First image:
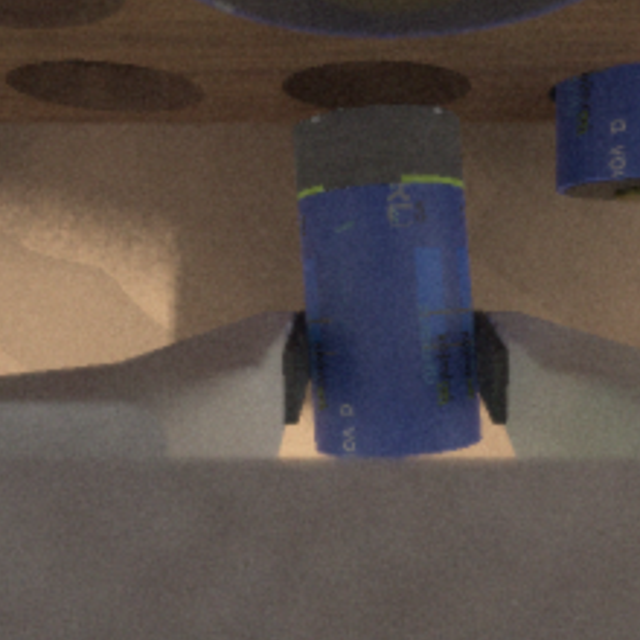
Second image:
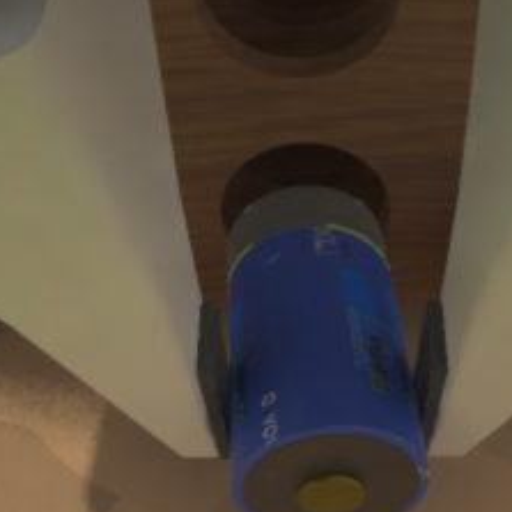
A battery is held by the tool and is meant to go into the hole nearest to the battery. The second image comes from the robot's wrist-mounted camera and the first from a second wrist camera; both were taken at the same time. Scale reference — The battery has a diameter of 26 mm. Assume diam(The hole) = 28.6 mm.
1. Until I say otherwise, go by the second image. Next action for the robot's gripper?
Swing the battery's tail end 4.2 degrees left, pivoting on its tip. Move the battery 4.0 mm towards the camera. Then slide it straight in.
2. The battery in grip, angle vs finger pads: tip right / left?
Left
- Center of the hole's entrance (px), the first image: (376, 89)
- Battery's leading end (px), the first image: (375, 124)
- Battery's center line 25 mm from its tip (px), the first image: (386, 284)
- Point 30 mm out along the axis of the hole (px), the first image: (376, 288)
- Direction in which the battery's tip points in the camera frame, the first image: [-0.07, -1.00, 0.00]
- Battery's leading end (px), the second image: (304, 246)
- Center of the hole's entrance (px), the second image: (305, 212)
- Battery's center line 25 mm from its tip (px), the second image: (316, 352)
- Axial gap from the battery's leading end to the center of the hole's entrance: 4.5 mm
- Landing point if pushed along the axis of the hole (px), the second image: (305, 230)
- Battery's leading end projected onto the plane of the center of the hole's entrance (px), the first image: (375, 96)
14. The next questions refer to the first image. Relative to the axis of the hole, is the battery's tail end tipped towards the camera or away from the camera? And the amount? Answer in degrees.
0.6 degrees towards
